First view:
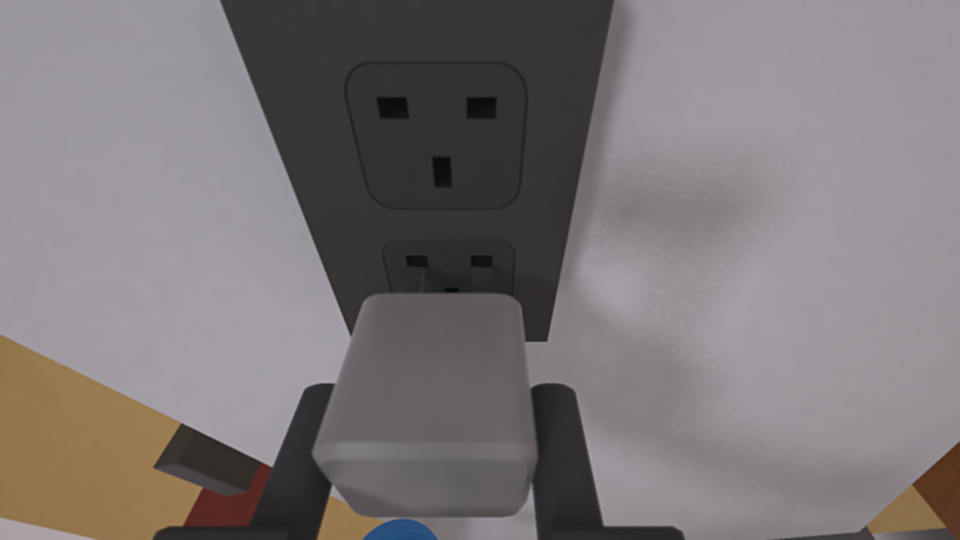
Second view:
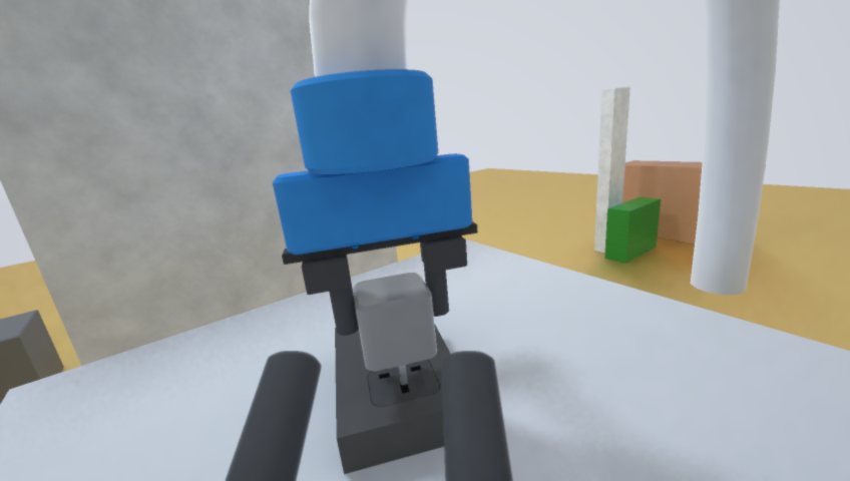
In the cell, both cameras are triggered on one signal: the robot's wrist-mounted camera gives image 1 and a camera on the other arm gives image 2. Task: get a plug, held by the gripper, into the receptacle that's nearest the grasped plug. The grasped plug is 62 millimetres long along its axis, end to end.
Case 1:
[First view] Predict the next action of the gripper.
It's lined up and straight, so guide it straight in.
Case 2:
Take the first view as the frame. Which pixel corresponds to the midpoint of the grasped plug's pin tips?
[449, 292]
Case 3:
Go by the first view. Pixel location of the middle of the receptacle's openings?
[451, 281]
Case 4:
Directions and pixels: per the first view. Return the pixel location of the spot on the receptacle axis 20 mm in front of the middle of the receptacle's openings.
[446, 324]
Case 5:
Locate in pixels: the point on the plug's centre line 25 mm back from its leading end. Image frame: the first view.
[444, 351]
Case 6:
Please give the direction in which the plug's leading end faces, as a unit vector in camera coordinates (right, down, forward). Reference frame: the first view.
[0.00, -0.67, 0.74]
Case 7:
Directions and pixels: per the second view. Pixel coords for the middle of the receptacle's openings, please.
[402, 380]
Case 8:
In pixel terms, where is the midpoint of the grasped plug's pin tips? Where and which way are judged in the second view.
[401, 373]
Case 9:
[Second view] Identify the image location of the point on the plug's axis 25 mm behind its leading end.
[397, 340]
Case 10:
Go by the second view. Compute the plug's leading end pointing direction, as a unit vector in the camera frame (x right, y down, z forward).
[0.09, 0.95, 0.30]
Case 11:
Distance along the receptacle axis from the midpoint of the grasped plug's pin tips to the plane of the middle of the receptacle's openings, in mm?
5.4 mm
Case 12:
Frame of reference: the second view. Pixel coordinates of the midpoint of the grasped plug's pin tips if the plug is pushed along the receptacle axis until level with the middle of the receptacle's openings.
[402, 380]
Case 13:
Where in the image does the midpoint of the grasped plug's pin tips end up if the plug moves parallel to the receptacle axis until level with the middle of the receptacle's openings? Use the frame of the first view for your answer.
[451, 281]
